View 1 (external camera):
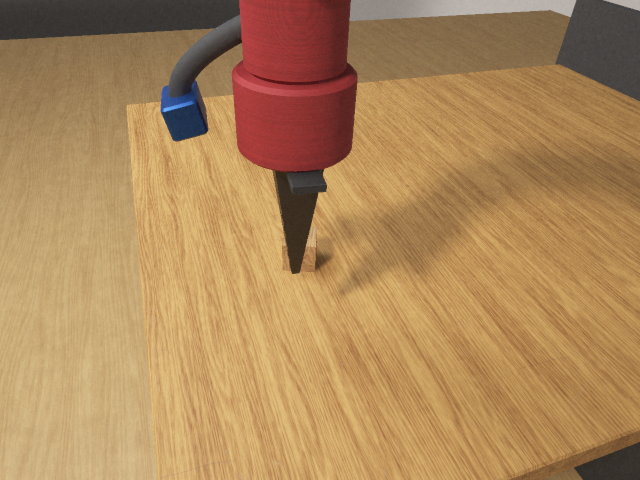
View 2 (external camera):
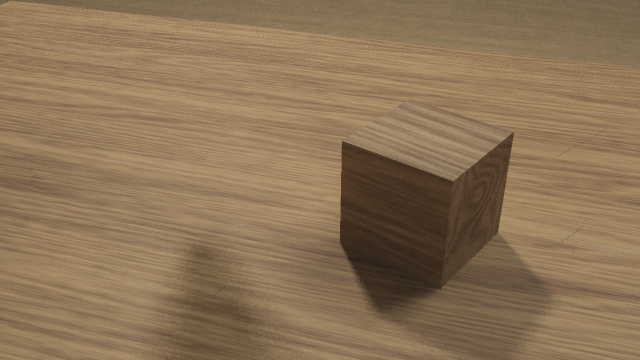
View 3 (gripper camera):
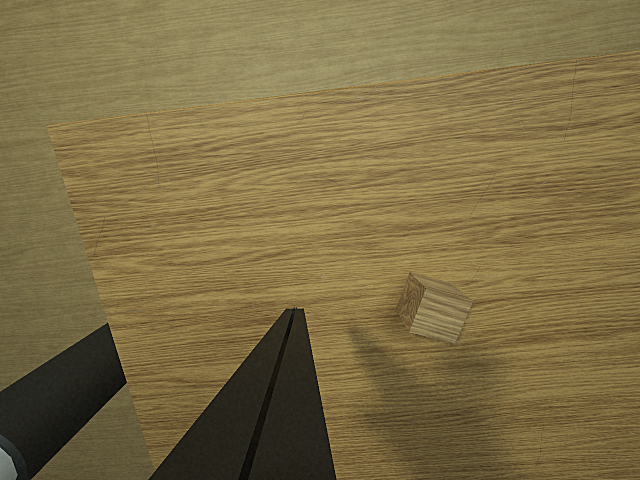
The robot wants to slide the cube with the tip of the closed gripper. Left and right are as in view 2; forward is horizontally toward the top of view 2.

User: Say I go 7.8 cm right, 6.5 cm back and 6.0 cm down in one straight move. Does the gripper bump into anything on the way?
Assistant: Yes
